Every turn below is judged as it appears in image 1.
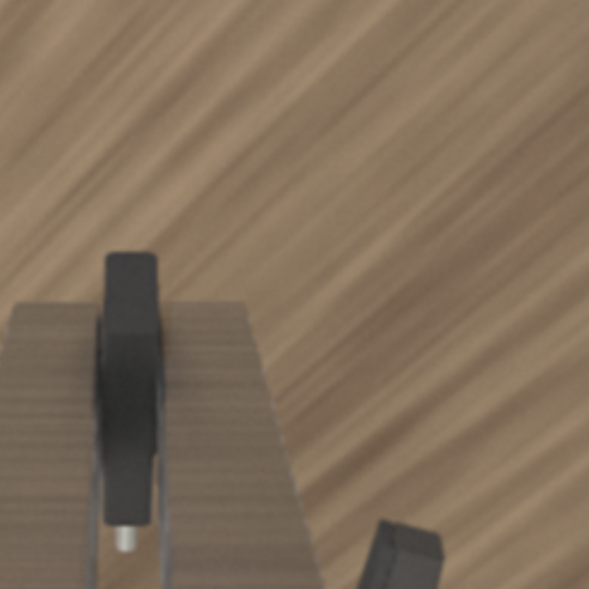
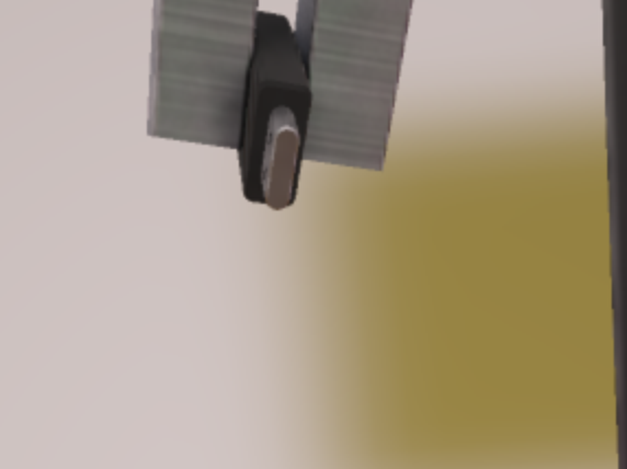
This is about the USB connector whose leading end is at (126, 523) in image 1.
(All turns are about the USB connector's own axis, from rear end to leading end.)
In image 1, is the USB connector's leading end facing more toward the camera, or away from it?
away

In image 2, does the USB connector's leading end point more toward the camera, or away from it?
toward
